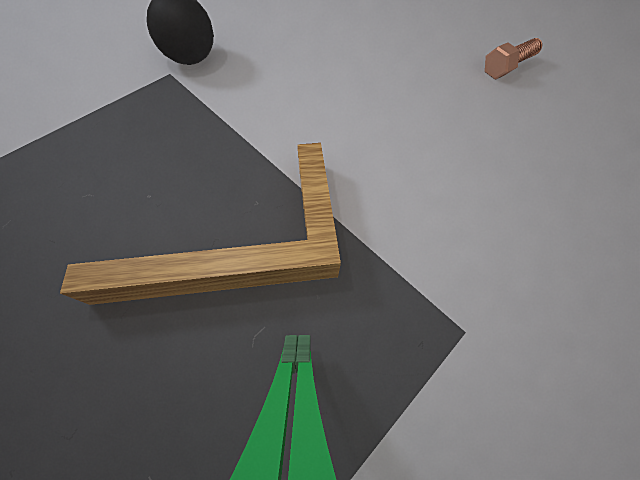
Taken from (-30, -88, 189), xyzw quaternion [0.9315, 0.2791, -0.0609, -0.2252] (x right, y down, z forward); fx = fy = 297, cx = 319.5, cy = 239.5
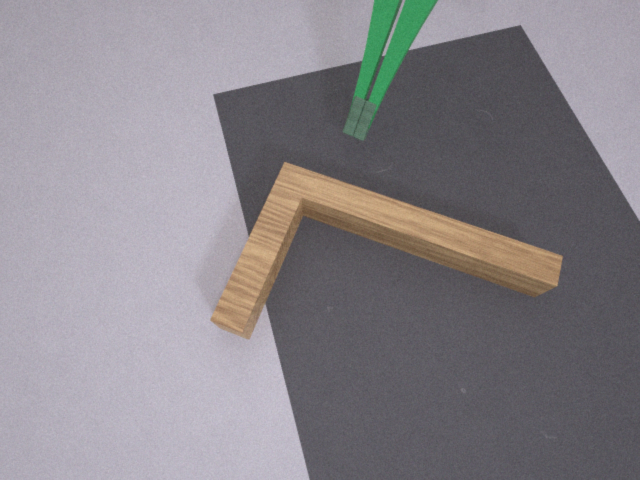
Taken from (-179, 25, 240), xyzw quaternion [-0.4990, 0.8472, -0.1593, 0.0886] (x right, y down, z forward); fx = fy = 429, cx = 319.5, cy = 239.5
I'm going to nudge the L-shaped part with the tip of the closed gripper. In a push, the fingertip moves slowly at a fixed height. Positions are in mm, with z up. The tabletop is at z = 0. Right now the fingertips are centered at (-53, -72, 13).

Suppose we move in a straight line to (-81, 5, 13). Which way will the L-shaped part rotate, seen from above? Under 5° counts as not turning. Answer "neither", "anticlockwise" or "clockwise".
anticlockwise

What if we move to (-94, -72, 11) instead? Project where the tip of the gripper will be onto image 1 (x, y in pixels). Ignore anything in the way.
(242, 302)

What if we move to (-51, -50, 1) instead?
(320, 314)

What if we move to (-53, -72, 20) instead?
(297, 338)

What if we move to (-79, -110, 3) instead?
(223, 375)

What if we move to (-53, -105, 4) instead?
(263, 396)

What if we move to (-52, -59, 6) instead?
(311, 324)
